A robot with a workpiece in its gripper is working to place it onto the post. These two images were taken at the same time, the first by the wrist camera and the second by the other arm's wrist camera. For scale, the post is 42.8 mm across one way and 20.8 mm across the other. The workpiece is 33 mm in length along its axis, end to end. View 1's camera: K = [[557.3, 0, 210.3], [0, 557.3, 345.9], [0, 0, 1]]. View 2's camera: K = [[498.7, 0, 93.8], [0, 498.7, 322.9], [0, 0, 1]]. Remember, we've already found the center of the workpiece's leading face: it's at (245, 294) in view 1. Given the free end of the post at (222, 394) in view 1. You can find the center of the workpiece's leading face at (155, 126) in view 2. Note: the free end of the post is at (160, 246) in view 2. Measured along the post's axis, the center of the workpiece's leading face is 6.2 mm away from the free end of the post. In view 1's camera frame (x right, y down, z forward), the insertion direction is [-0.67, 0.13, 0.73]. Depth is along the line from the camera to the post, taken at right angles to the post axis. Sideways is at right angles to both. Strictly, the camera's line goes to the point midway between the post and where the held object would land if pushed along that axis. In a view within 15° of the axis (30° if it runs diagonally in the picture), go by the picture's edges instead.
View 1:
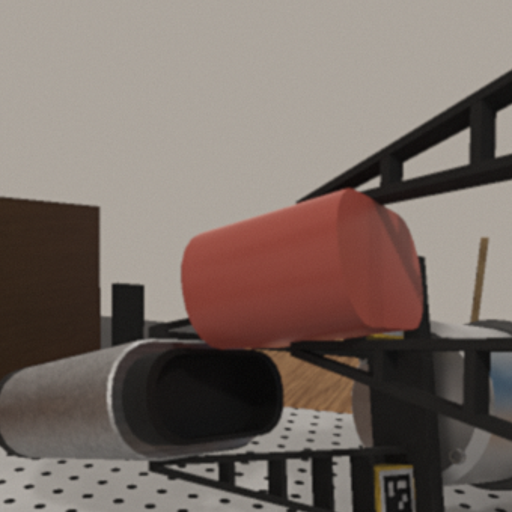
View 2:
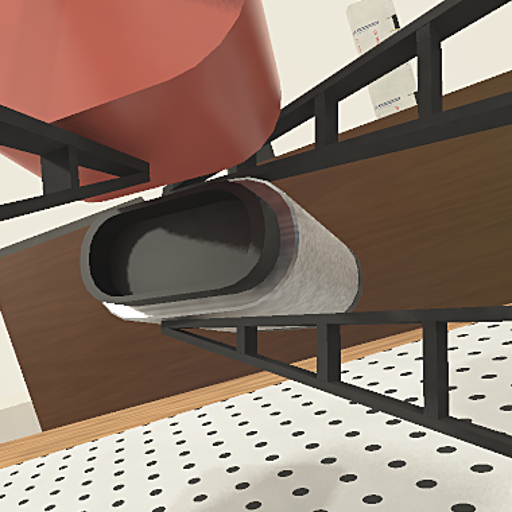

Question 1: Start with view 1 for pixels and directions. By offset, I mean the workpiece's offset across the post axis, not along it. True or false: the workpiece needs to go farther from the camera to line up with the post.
False

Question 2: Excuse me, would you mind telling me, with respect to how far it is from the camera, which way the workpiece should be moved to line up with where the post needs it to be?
Nearer the camera

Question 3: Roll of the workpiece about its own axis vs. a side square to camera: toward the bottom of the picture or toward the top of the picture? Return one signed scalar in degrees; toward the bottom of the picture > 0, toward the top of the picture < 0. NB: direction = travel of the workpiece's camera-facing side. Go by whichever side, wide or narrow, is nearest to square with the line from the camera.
-10

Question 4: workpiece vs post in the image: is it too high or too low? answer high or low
high

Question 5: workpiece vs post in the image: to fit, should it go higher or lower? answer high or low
low

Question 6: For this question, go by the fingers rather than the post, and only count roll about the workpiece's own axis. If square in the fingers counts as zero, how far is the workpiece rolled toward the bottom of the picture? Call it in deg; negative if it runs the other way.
4

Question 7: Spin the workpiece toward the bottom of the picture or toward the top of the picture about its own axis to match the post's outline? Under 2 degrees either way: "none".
up

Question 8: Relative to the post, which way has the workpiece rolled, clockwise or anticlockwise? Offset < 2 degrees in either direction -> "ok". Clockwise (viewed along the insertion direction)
anticlockwise

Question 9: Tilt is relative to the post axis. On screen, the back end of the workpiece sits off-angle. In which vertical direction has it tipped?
Down

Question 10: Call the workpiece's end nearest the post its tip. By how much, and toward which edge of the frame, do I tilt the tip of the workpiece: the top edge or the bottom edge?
2° toward the bottom edge

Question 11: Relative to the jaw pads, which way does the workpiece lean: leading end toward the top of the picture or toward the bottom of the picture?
down

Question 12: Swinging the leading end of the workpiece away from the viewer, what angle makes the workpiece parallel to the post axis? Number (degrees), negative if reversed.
11

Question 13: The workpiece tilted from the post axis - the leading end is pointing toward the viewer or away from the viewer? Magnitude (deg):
toward, 11 degrees
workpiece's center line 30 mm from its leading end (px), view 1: (373, 268)
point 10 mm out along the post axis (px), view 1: (254, 390)
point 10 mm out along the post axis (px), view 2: (134, 236)
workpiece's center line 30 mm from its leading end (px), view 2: (84, 38)
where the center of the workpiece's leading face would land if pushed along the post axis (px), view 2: (170, 137)
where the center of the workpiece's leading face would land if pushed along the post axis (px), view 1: (226, 300)
